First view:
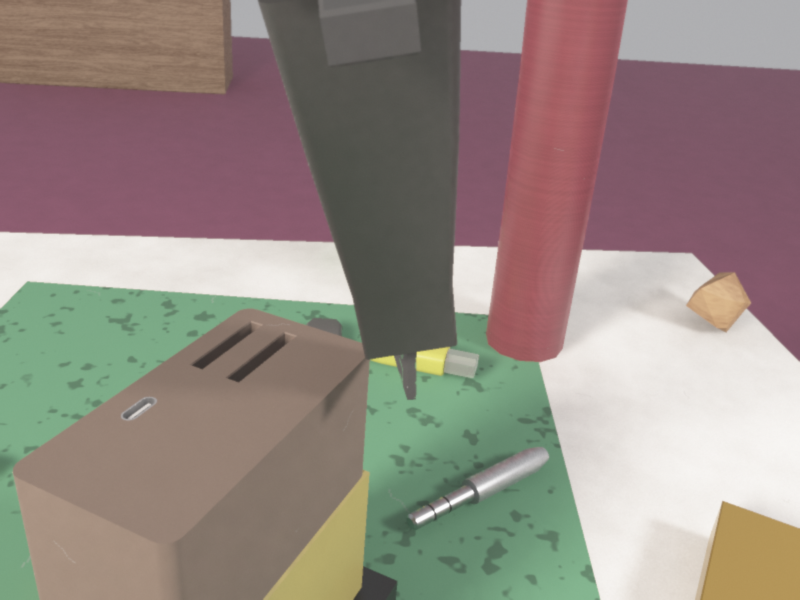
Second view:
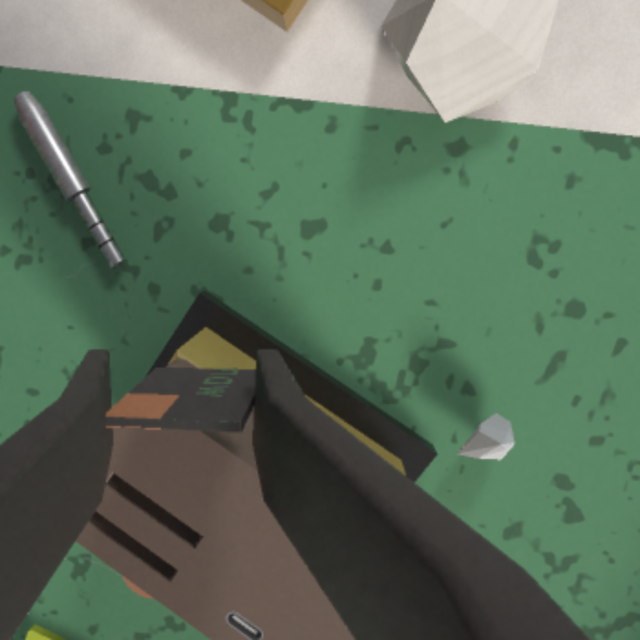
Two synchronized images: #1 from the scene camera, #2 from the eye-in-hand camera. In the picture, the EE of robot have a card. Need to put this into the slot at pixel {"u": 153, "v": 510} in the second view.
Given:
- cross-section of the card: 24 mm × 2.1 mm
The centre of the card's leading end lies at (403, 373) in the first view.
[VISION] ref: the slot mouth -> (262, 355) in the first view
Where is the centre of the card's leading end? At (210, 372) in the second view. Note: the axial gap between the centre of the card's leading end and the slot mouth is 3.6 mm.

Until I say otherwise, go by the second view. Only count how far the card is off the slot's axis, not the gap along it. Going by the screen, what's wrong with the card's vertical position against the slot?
It's high

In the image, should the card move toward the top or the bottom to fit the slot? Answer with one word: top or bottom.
bottom

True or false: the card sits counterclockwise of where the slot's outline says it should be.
True.

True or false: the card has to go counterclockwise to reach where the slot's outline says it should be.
False.

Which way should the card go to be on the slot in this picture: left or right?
left

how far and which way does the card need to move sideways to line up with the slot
13.9 mm left

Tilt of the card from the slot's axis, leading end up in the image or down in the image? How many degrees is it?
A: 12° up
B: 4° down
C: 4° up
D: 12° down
C

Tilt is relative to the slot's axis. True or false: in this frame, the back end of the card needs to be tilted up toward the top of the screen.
True
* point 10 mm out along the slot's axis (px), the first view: (262, 321)
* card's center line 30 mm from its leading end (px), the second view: (173, 420)
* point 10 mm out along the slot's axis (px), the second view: (141, 528)
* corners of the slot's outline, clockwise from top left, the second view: (112, 473), (202, 536), (194, 547), (105, 483)
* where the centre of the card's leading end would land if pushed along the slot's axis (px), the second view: (213, 369)
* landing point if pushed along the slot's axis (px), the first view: (401, 385)

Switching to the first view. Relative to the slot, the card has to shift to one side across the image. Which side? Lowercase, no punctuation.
left

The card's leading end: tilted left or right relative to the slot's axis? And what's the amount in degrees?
right, 4°

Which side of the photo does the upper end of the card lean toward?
The left.
